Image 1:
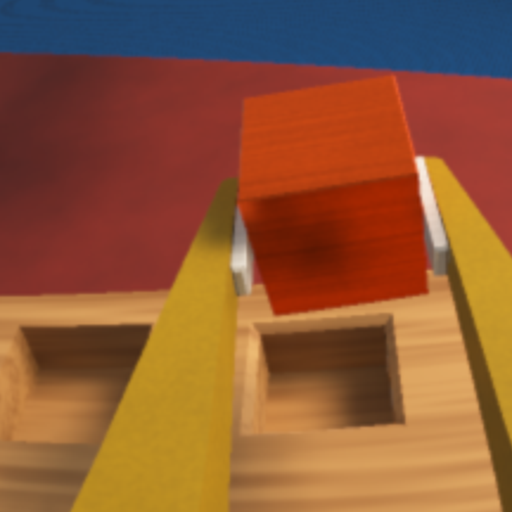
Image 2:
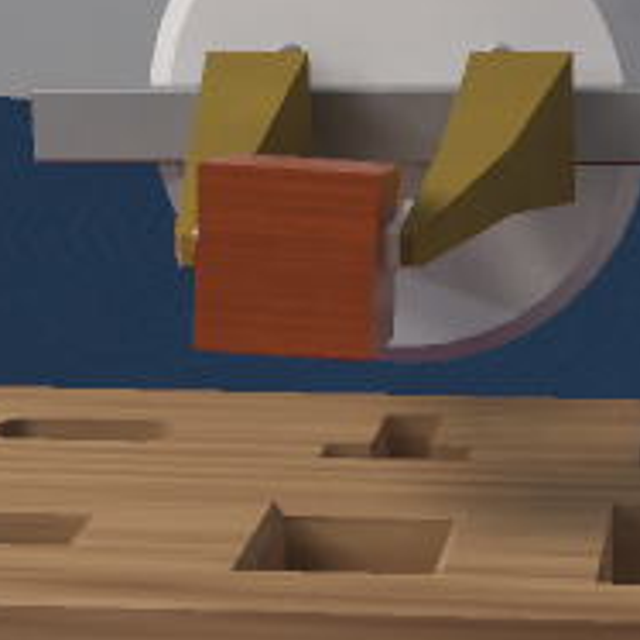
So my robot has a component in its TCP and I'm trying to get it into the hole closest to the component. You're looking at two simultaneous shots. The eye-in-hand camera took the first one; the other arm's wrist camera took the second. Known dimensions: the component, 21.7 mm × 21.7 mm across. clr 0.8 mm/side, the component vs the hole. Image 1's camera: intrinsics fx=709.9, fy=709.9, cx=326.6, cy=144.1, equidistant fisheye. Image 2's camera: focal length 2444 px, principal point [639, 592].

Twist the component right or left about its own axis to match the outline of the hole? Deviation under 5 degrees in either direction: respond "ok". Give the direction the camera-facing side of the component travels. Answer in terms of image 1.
ok
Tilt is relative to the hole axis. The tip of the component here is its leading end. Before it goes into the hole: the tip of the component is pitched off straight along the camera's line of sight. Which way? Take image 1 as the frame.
Away from the lens
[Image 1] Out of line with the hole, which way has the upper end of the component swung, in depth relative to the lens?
Toward the lens
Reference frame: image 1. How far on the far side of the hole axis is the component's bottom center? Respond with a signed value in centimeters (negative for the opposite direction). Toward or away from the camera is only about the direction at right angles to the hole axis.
0.01
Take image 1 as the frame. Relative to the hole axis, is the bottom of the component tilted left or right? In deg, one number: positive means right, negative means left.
4
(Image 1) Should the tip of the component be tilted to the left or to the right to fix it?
The tip should be tilted to the left.
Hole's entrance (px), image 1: [321, 371]
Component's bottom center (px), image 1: [345, 251]
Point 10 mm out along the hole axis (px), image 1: [315, 330]
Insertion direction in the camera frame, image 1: [0.10, 0.86, 0.50]
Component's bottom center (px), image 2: [296, 345]
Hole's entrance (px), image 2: [354, 536]
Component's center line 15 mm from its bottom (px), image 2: [300, 224]
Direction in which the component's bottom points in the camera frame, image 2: [-0.06, 0.97, 0.23]
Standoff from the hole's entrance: 2.55 cm
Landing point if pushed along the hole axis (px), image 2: [306, 536]
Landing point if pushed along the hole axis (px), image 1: [357, 365]
